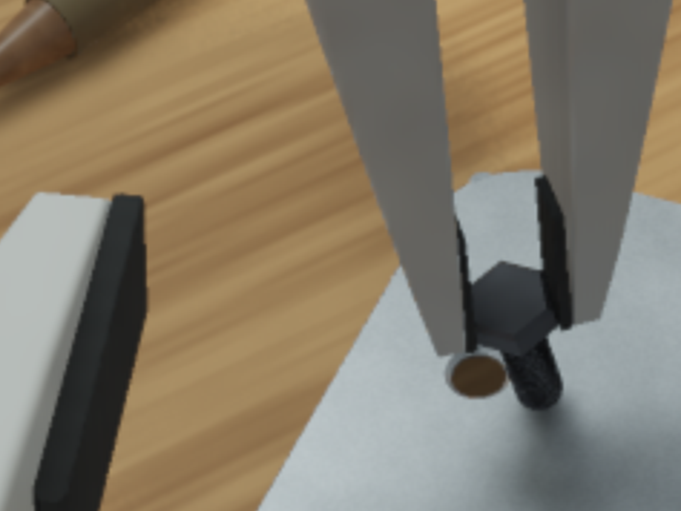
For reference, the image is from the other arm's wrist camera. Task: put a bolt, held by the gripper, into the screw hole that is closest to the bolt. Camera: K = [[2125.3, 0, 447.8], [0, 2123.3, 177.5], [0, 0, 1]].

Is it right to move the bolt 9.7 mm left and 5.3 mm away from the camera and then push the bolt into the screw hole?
Not yet. Tilt the bolt's top 8 degrees right and 11 degrees away from the camera, pivoting on its tip. Then make that move, and guide it straight in.
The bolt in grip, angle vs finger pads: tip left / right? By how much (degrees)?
Right, 10 degrees
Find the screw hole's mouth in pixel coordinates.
x=478, y=372
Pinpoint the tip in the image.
x=539, y=389
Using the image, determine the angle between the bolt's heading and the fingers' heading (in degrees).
17 degrees
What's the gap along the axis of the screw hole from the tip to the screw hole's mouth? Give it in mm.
1.0 mm
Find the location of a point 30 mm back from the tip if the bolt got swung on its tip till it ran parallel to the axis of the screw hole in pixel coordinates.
x=532, y=265
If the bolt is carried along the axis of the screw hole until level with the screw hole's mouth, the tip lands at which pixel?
x=539, y=393
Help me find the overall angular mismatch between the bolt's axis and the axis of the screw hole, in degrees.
14 degrees
